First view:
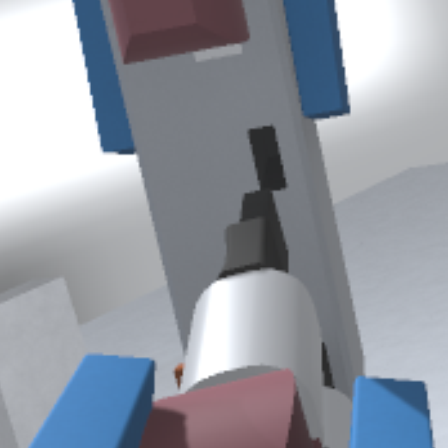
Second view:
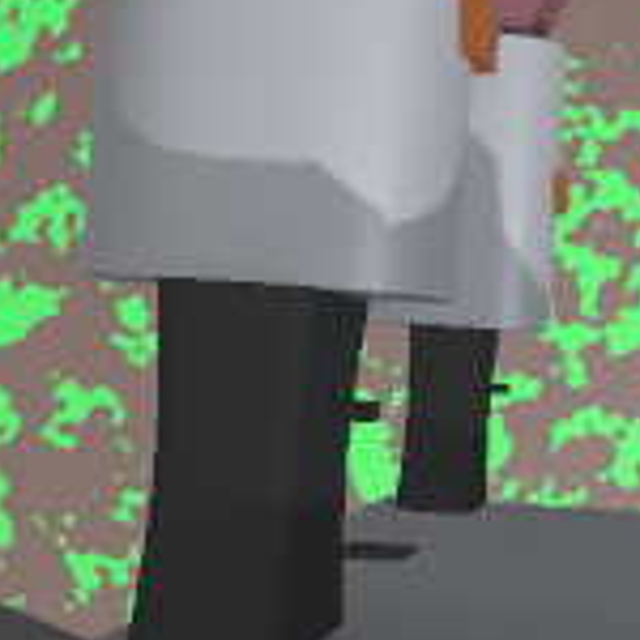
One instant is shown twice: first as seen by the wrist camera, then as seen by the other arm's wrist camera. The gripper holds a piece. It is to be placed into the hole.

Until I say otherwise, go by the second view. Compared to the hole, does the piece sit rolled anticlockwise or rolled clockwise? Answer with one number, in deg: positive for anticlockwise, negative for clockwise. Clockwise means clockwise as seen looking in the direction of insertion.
3
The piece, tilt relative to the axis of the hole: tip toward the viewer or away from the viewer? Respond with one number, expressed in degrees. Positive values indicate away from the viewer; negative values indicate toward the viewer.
-2
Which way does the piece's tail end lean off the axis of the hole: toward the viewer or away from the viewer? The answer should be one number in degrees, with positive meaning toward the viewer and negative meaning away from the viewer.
-2
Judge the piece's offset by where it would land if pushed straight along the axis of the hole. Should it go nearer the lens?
Yes
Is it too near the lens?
No
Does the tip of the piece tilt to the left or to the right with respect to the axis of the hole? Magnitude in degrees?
Right, 2 degrees
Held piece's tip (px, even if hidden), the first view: [266, 223]
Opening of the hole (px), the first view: [267, 159]
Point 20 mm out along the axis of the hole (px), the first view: [258, 202]
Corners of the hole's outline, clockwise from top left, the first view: [247, 129], [273, 124], [287, 188], [261, 193]
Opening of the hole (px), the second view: [375, 551]
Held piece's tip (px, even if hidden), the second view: [392, 149]
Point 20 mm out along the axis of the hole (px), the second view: [401, 220]
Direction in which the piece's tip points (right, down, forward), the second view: [-0.03, 0.99, -0.14]
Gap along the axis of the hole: 25 mm
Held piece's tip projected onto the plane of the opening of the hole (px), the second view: [360, 547]
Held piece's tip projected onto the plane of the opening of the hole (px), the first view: [276, 168]
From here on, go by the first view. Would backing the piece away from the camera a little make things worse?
Yes
